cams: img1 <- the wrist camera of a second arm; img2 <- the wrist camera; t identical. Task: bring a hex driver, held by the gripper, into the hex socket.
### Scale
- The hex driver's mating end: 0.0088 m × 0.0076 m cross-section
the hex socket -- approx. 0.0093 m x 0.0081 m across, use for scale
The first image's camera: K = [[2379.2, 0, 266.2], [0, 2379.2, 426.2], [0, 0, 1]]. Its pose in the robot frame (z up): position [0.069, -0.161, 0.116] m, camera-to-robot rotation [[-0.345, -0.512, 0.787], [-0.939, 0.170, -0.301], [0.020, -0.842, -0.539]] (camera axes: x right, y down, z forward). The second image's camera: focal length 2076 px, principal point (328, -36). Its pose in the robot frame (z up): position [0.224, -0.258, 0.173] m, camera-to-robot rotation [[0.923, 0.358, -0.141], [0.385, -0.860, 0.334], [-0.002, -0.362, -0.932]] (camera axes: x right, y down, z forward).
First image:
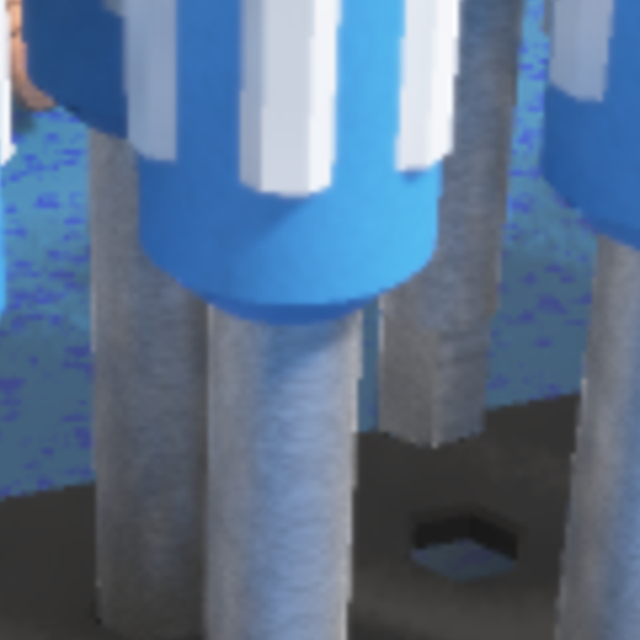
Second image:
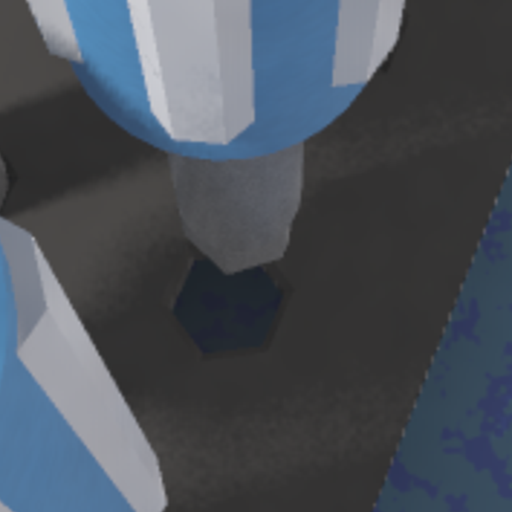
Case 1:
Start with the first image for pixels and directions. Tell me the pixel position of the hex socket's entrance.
(464, 540)

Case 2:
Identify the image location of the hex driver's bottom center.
(427, 422)

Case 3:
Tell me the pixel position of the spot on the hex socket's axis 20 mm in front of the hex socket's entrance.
(482, 314)

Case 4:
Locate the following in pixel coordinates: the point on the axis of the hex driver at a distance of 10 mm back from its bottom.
(436, 301)

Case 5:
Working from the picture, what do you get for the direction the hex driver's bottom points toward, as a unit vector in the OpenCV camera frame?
[-0.03, 0.87, 0.50]

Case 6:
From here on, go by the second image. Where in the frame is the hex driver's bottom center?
(240, 218)

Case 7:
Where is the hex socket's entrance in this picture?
(226, 297)

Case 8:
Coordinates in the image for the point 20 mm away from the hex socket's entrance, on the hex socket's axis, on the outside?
(212, 237)

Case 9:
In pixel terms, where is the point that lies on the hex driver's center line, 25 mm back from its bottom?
(234, 136)

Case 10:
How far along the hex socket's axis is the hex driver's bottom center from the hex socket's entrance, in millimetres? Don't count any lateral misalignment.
11.5 mm

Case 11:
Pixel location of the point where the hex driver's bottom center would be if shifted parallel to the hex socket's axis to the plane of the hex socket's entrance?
(246, 254)

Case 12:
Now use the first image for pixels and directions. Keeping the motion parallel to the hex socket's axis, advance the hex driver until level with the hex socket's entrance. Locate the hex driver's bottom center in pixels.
(418, 549)

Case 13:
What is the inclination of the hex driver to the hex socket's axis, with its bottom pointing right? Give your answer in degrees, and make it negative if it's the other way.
-0.5

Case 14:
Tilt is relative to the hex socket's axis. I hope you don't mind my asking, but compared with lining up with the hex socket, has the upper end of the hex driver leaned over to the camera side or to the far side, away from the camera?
Far side

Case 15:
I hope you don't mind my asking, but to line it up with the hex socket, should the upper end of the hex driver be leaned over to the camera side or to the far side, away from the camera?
Camera side

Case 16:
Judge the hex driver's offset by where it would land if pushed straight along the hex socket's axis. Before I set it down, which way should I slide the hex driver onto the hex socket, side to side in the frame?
Right

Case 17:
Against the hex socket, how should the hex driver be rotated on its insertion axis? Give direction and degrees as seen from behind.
Clockwise 10.1°

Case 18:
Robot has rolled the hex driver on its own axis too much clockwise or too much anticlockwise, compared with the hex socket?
anticlockwise

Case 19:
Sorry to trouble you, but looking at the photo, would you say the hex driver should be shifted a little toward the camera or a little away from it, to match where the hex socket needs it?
away

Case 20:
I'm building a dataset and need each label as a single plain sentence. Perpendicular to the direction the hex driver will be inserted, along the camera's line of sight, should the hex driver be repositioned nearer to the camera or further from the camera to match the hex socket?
It should be repositioned further from the camera.

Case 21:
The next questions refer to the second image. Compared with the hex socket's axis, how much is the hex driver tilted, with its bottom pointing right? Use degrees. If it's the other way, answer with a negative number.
-1.5
